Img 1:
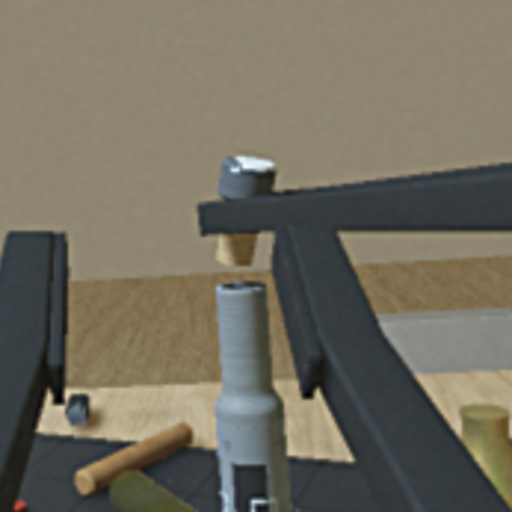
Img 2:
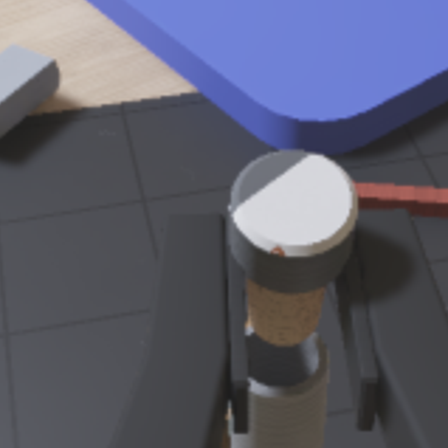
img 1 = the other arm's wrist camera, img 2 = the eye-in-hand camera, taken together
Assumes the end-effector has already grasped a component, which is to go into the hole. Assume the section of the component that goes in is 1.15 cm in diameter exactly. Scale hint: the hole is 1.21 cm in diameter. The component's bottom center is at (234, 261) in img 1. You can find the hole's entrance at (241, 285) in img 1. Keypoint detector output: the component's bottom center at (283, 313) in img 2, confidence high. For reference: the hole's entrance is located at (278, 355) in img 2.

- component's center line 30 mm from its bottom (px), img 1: (249, 163)
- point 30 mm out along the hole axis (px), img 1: (234, 185)
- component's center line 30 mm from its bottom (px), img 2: (294, 199)
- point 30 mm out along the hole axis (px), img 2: (282, 209)
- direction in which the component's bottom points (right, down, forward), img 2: [0.00, 0.57, 0.82]
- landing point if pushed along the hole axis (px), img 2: (282, 344)
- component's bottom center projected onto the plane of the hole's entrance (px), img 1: (236, 284)
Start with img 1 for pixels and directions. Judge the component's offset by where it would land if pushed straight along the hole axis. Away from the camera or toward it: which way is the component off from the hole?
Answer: away
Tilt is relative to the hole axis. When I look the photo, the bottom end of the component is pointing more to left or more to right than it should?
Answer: left
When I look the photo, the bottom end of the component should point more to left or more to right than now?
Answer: right
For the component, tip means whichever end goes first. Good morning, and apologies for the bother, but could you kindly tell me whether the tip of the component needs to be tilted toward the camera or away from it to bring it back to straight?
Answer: Toward
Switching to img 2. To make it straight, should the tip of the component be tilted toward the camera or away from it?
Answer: The tip should be tilted 13° toward the camera.
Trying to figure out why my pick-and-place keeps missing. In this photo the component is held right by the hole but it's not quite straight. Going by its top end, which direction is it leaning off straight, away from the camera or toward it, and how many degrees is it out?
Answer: Toward the camera, 13°
